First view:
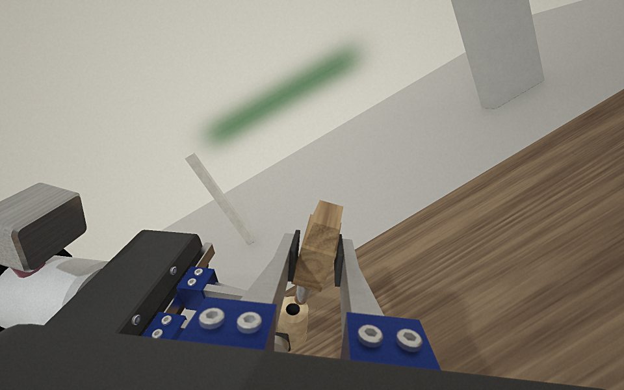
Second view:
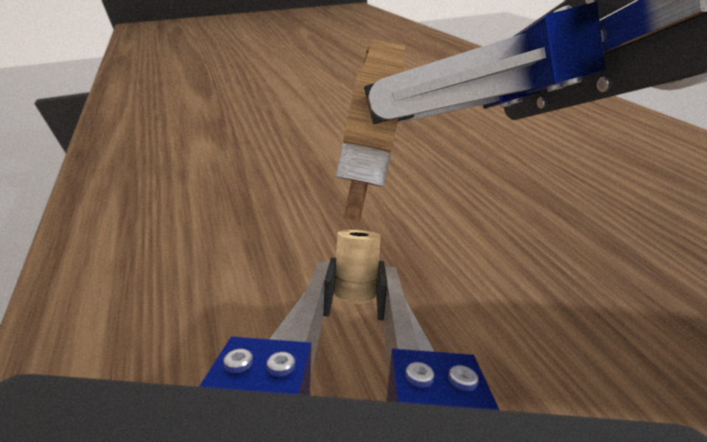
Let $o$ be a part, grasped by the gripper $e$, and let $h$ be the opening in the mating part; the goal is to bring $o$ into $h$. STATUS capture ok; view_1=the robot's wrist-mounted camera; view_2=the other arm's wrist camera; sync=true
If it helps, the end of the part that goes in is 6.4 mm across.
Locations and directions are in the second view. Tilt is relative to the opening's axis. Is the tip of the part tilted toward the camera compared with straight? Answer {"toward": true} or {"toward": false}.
{"toward": true}
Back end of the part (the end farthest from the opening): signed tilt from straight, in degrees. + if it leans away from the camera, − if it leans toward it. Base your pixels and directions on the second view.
10°
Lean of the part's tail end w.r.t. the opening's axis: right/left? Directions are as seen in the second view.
Right
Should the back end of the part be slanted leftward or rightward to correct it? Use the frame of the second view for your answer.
It should be slanted leftward.
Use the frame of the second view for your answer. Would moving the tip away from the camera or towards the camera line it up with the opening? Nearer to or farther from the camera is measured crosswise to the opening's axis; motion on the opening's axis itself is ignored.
Towards
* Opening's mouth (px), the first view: (292, 309)
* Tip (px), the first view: (300, 299)
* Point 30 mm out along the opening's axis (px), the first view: (293, 268)
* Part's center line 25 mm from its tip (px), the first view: (309, 273)
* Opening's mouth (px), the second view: (359, 234)
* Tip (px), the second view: (351, 219)
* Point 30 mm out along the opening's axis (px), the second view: (364, 150)
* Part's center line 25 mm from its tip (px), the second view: (365, 153)
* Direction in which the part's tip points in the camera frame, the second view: [-0.21, 0.98, -0.01]
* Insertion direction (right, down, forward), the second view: [-0.06, 0.98, 0.17]
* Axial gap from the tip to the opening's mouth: 4.8 mm
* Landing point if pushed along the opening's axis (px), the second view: (351, 232)
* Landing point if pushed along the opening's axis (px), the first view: (300, 305)
